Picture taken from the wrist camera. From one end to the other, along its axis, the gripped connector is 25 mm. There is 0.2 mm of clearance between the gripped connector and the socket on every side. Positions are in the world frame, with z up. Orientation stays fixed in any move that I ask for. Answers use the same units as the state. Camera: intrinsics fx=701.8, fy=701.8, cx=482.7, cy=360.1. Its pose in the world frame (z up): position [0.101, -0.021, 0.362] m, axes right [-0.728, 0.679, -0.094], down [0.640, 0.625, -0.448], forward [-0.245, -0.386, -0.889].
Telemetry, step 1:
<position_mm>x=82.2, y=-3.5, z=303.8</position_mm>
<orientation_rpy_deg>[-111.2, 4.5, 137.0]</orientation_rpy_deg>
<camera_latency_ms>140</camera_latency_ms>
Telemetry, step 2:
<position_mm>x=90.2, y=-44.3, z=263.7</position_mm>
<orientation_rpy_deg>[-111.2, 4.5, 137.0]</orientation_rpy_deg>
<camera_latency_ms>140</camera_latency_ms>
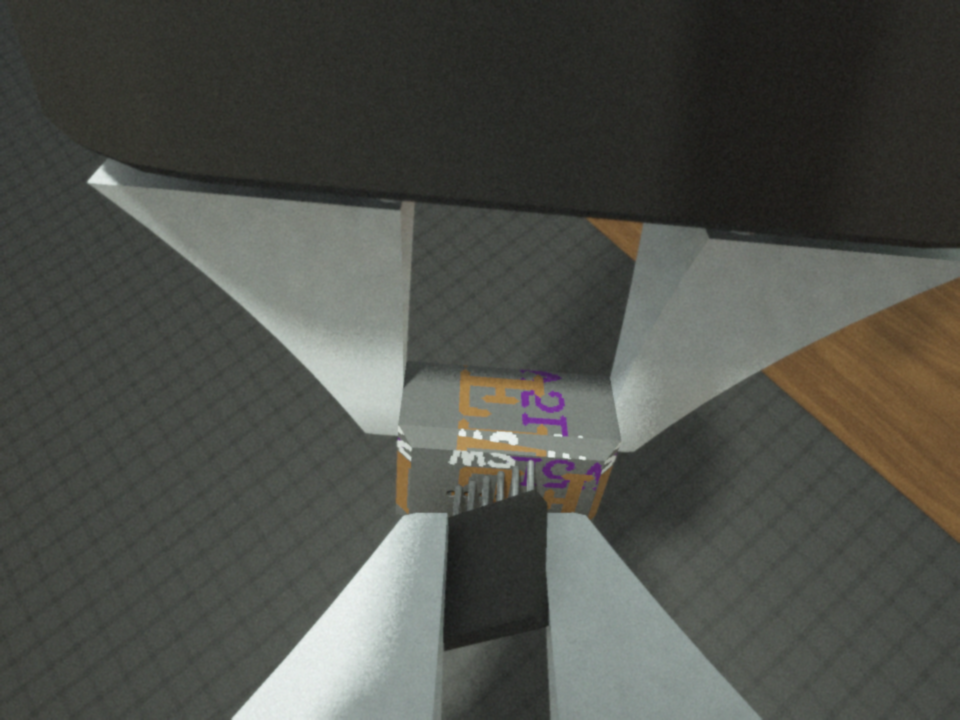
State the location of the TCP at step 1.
x=82.2, y=-3.5, z=303.8

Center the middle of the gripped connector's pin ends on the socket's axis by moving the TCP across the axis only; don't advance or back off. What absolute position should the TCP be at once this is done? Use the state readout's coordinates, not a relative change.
x=92.2, y=-43.3, z=258.3

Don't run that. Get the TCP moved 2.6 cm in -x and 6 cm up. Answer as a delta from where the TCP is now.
x=-26.0, y=0.0, z=60.0
